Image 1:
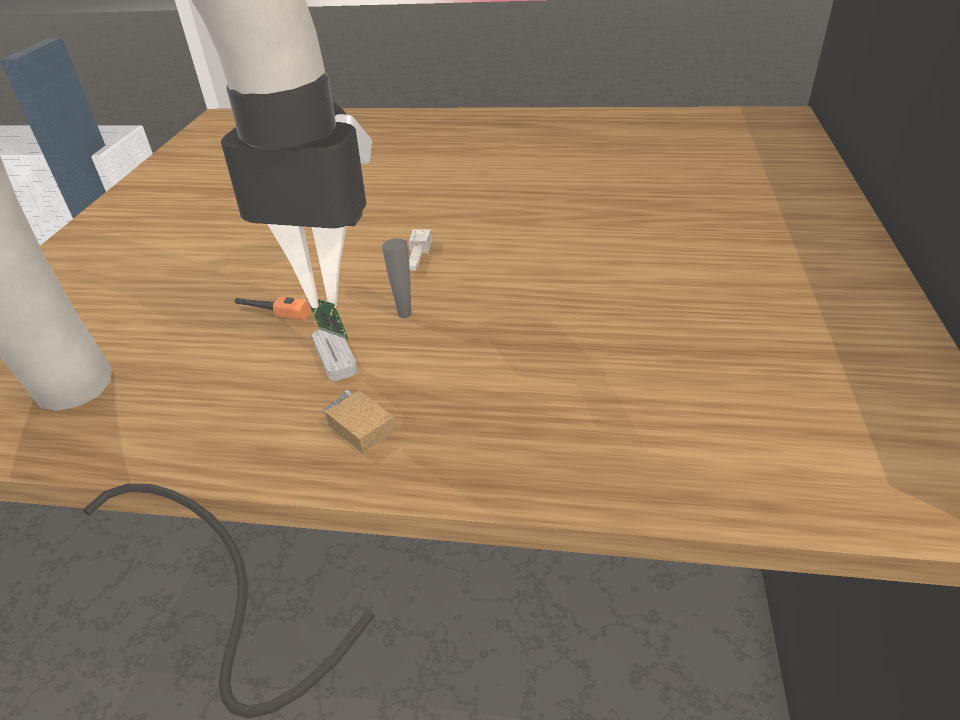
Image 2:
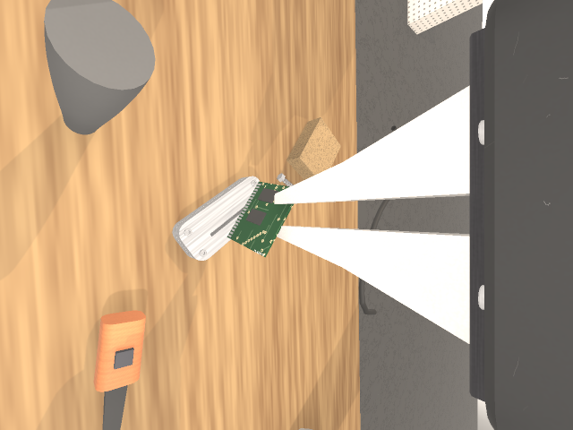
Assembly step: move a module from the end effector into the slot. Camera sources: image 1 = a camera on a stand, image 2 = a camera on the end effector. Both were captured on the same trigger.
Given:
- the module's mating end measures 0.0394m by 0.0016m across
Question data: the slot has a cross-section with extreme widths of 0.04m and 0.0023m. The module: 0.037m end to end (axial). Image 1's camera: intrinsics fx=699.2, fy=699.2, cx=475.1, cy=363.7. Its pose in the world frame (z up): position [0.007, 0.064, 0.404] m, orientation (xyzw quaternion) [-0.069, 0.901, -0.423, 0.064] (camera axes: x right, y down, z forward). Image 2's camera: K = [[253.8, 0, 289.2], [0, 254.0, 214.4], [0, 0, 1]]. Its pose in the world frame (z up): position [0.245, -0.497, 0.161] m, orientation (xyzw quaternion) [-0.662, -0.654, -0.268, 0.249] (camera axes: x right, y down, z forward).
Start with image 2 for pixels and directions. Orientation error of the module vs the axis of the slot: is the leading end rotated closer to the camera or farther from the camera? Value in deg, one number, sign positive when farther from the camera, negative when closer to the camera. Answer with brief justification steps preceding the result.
If it were straight, the module would be seen about 33° from end-on
It's seen about 33° from end-on
Its rear end leans 33 - 33 = 0°
=> 0
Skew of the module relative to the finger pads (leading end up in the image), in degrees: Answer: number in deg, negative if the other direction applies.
11
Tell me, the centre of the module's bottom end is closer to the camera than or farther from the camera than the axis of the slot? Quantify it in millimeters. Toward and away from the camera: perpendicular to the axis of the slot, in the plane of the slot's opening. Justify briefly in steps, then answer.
Image 2: leading end at (243,209), slot at (234,216)
Image 1: leading end at (334,334), slot at (331,349)
Let g be the gap along the axis, d the offset away from image 2's camera, and s the offset downward in image 2
s ≈ -5.0 mm
In image 2 it looks 5.7 mm out along the axis: 0.51 g + 0.86 d + 0.02 s = 5.7
In image 1 it looks 13.3 mm out along the axis: 0.8 g - 0.52 d + 0.29 s = 13.3
Solving: g = 16.5 mm, d = -3.0 mm
=> closer, 3.0 mm
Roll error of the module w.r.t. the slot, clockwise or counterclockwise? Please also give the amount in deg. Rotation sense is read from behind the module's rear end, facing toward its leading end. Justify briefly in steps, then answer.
Across its leading end, its midline runs from (227,237) to (259,182)
Matched to the slot, that would run from (218,228) to (266,192)
So it's rolled about 27° counterclockwise
=> counterclockwise, 27°
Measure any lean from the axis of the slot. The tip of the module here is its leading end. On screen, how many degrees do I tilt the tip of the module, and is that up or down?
10°, down
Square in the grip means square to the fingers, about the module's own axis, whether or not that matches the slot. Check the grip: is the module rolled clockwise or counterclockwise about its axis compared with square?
clockwise
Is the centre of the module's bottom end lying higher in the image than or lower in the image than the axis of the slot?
higher
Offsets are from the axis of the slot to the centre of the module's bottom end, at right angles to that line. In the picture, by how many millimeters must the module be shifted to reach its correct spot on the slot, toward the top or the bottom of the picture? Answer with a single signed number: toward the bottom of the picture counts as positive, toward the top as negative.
+5.0 mm
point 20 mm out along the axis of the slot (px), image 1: (327,332)
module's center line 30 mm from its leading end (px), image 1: (322,306)
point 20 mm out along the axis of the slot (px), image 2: (251,217)
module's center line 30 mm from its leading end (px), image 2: (274,219)
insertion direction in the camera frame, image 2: [-0.68, -0.02, 0.73]
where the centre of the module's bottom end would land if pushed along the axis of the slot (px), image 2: (230,209)
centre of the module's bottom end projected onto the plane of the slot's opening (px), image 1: (337,348)
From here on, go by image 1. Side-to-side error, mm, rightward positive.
5.8 mm
